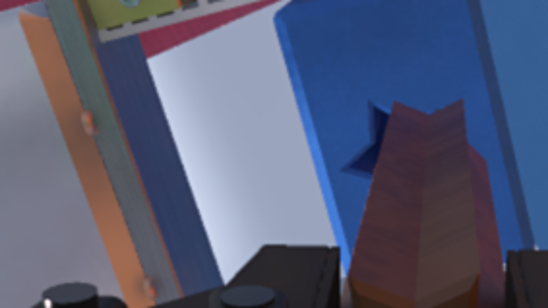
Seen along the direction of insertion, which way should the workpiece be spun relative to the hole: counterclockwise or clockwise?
It should be spun clockwise.
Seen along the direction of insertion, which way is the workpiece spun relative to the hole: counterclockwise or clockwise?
It's spun counterclockwise.
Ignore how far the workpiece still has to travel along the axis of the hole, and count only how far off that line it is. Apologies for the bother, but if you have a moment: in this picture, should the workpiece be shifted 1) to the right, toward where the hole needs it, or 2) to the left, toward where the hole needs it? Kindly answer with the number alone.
2
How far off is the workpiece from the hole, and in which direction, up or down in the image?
5 mm up
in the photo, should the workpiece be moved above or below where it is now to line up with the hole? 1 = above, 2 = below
2
